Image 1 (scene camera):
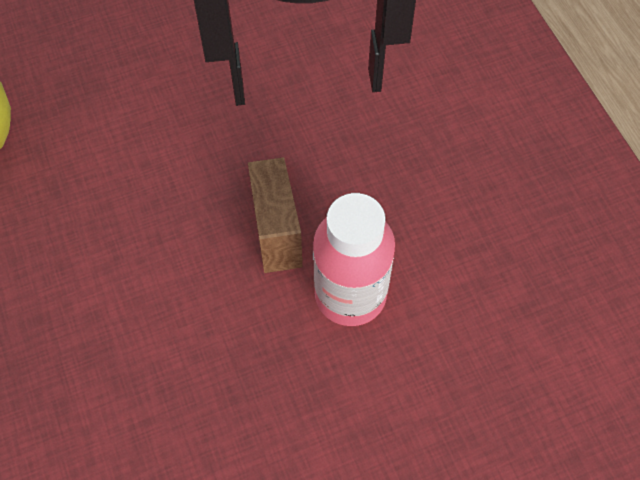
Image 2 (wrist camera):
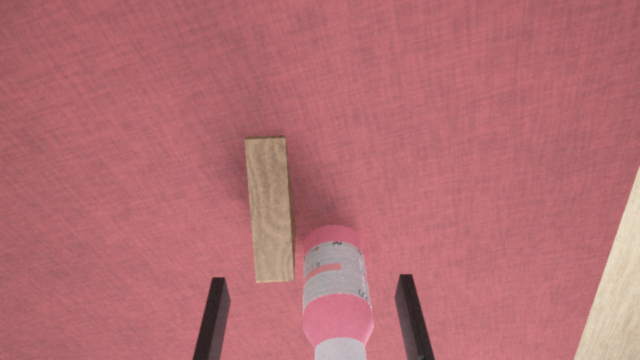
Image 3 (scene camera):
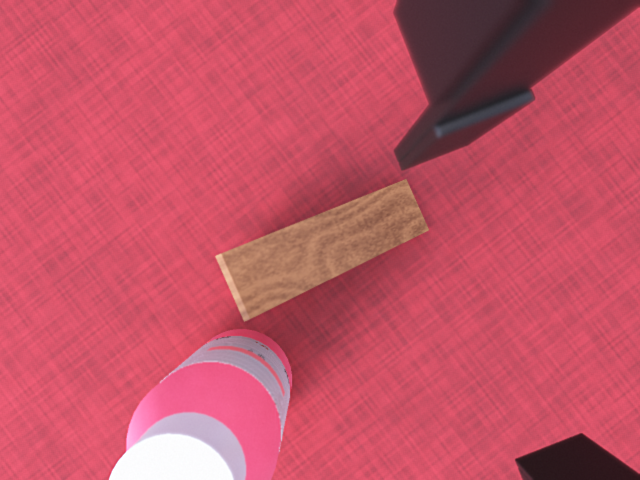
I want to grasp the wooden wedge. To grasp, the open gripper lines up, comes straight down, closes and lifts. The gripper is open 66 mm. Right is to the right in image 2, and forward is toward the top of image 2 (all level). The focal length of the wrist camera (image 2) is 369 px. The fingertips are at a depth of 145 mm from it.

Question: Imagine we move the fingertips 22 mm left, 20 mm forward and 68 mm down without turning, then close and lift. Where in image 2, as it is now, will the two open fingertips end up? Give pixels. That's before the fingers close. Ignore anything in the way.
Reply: (199, 148) and (331, 147)

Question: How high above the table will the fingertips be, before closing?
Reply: 23 mm

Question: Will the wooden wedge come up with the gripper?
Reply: No
